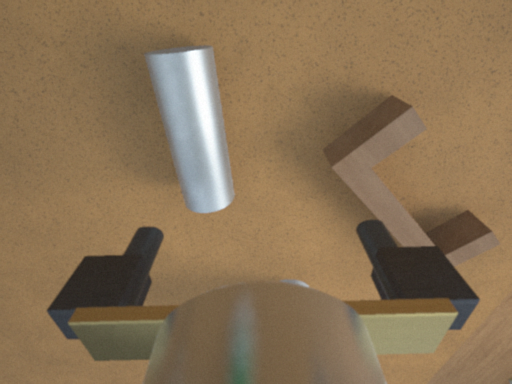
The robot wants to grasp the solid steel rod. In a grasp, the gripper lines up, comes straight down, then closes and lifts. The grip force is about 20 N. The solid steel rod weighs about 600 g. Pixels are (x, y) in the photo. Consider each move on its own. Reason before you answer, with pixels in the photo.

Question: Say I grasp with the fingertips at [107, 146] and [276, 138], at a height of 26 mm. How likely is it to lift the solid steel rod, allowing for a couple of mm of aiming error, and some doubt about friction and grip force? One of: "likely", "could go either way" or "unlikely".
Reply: Way in: clear.
The fingers overlap it by 7 mm from their tips.
They meet a corner or a slope.
That's too steep for friction to hold.
Answer: unlikely

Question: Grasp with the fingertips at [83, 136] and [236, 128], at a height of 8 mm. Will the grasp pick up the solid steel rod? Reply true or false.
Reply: Way in: clear.
The fingers overlap it by 25 mm from their tips.
Width at the pads: 32 mm
Once gripped, the pads press on it head-on.
Weight: about 600 g
Center of mass: [196, 135], 1 mm horizontally from the middle of where it's gripped
The pads can hold that.
Answer: true
